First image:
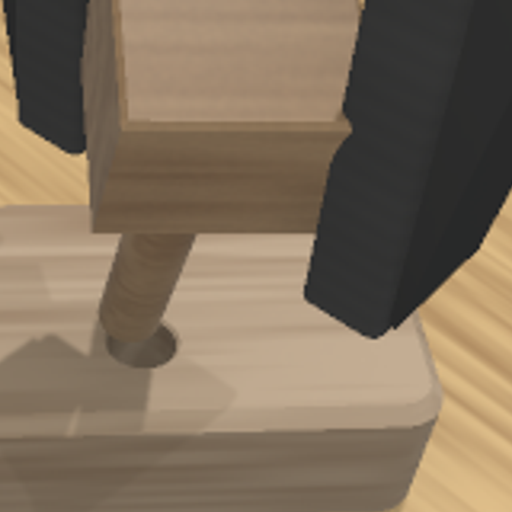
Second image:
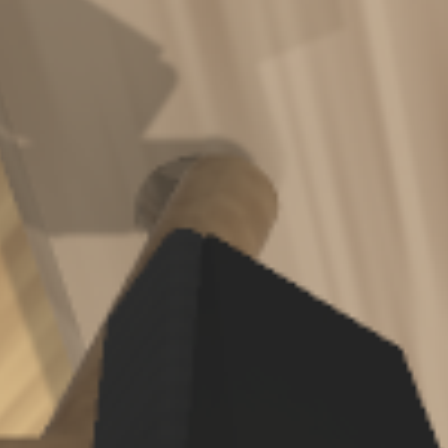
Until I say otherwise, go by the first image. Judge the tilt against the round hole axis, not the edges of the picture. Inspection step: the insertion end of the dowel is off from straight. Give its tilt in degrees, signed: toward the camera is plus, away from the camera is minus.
-20°

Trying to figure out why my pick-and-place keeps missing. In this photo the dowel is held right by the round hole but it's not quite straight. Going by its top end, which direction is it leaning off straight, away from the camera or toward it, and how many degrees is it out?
Toward the camera, 20°

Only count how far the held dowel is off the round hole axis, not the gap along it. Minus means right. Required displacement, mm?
-2 mm

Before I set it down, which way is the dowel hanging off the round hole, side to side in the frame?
Left

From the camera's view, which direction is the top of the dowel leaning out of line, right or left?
Right

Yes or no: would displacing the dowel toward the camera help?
Yes

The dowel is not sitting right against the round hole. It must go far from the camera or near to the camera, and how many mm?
Near to the camera, by 2 mm.
